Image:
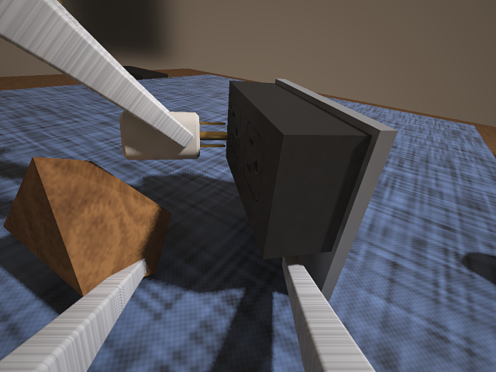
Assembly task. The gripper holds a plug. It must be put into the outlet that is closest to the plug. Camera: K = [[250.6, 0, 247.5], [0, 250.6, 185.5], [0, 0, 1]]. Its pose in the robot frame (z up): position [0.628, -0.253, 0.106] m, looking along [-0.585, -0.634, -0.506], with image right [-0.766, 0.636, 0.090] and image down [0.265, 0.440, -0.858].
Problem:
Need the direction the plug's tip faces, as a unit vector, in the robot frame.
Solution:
[-0.89, 0.45, 0.00]
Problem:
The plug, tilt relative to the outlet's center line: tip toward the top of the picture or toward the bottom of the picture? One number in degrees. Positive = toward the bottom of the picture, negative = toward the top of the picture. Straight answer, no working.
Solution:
0
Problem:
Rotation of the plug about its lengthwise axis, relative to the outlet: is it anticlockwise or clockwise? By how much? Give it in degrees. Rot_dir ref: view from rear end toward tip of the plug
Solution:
16° anticlockwise
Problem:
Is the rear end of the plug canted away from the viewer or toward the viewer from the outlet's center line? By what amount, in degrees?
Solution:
0°
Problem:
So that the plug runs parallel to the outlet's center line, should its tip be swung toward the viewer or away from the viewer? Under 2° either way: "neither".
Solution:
neither
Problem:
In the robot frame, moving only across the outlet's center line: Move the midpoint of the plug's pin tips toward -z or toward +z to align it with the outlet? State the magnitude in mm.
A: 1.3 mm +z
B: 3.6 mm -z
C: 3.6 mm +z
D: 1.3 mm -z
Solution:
C
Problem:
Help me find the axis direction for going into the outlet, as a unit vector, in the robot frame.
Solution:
[-0.89, 0.45, 0.00]
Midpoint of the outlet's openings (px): [234, 128]
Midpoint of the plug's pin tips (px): [225, 135]
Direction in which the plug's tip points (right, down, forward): [0.97, -0.04, 0.24]
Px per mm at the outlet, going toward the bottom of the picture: 1.8
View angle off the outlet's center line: 79°
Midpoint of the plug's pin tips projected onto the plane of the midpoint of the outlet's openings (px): [234, 135]
